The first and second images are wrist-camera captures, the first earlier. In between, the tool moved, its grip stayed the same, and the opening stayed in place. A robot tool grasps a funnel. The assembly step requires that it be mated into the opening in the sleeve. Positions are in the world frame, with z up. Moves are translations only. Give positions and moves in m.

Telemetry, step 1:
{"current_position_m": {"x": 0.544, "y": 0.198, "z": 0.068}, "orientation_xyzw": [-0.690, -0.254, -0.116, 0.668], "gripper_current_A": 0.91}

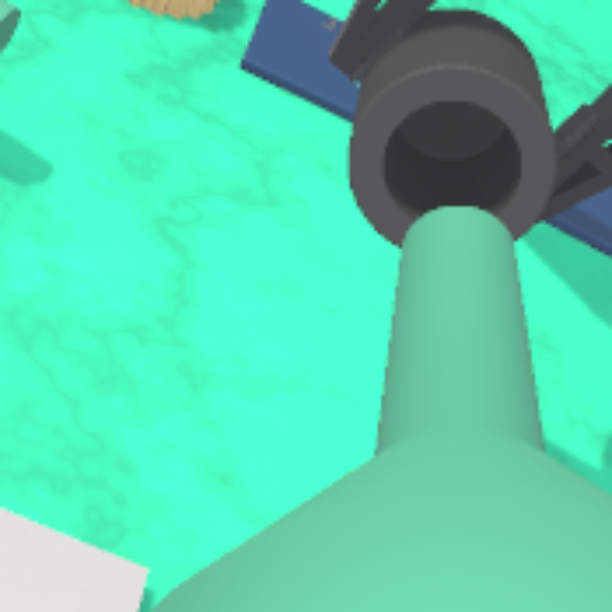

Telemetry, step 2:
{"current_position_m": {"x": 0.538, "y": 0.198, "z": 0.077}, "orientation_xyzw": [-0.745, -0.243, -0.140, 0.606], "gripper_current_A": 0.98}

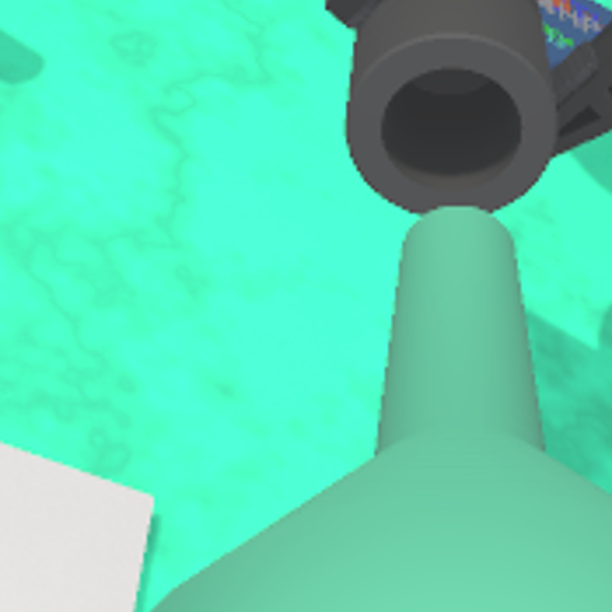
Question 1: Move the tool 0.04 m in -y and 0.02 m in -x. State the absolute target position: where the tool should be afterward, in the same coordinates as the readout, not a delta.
{"x": 0.518, "y": 0.158, "z": 0.077}
